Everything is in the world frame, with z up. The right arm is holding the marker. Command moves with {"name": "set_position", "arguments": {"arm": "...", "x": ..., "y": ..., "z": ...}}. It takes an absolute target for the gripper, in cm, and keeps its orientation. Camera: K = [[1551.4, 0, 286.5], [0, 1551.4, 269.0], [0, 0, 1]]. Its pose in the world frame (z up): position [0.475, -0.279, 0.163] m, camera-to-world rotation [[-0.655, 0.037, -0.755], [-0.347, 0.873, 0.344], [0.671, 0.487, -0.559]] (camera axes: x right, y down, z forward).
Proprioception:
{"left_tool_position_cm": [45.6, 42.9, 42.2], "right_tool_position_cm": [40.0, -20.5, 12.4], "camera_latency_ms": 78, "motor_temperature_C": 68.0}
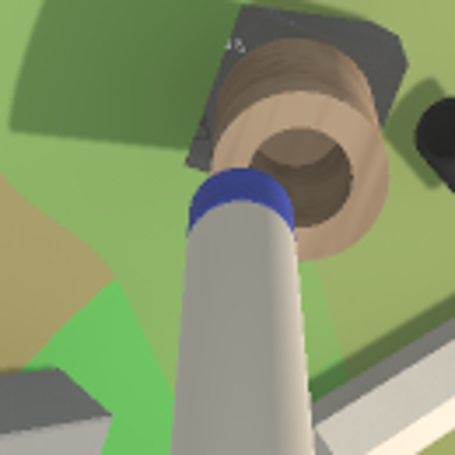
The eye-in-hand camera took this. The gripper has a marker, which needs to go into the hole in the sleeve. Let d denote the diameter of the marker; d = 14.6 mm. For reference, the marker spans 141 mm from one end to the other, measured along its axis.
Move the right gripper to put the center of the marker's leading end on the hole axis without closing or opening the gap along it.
{"name": "set_position", "arguments": {"arm": "right", "x": 39.5, "y": -21.1, "z": 12.9}}
